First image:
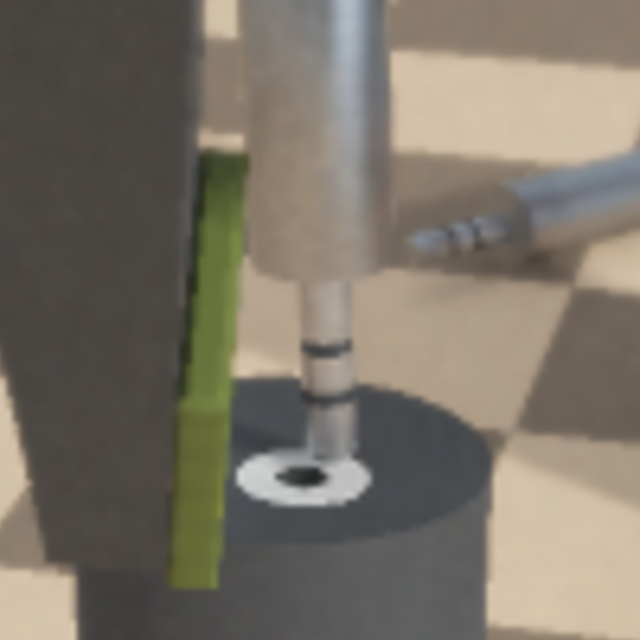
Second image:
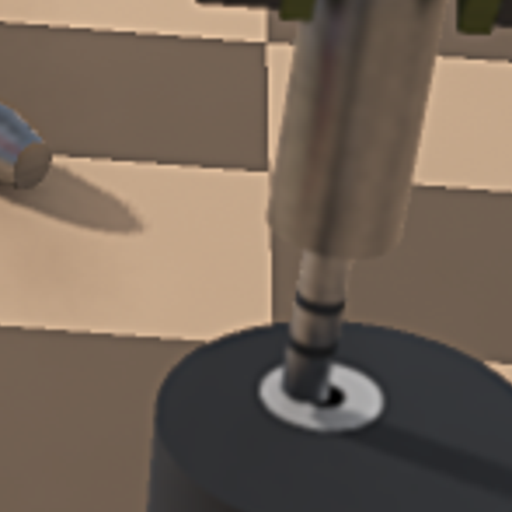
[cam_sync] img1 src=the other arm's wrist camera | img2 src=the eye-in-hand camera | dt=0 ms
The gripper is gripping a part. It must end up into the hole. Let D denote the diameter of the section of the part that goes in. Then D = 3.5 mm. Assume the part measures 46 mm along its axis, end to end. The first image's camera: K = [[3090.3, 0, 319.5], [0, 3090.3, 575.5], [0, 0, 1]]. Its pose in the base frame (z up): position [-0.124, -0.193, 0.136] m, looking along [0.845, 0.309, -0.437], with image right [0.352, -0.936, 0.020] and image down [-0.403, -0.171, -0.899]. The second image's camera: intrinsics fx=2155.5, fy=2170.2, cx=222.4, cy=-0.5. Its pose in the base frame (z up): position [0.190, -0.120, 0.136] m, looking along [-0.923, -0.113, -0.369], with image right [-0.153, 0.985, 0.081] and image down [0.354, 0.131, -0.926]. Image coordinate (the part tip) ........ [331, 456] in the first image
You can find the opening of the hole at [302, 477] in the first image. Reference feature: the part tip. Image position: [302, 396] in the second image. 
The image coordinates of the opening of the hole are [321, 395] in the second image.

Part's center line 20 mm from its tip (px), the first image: [319, 169]
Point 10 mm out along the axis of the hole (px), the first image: [305, 337]
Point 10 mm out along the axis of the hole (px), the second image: [335, 275]
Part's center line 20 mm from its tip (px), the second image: [347, 148]
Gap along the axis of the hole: 0.9 mm
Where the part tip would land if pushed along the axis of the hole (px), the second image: [301, 407]
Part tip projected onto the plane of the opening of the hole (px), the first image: [330, 469]
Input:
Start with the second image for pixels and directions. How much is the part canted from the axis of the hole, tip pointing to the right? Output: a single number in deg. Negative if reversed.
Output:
-3
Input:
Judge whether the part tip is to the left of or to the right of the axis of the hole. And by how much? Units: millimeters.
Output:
1.3 mm left
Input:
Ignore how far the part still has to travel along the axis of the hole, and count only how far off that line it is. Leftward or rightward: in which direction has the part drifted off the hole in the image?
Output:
Leftward
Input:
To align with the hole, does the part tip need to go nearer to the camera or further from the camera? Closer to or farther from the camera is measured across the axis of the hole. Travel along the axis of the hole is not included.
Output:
Further
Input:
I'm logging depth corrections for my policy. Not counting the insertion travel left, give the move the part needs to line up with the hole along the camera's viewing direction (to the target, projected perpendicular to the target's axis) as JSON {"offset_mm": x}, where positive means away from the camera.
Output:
{"offset_mm": 1.9}
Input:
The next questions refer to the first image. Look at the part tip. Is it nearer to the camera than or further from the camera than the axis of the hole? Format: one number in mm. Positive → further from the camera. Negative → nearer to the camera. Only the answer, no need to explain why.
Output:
1.5
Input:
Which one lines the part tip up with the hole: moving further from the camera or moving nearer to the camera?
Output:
Nearer
